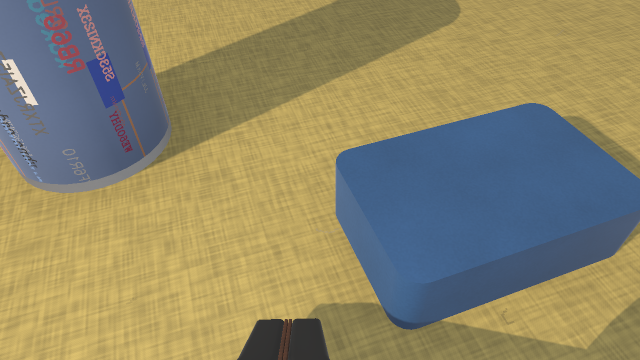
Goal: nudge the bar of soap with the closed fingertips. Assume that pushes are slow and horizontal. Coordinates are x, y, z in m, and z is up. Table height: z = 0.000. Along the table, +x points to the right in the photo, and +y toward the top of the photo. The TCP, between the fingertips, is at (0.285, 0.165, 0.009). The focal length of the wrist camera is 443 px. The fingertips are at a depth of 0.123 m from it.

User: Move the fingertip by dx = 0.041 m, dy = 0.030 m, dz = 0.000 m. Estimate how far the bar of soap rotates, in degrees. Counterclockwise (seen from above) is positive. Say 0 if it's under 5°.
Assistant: 0
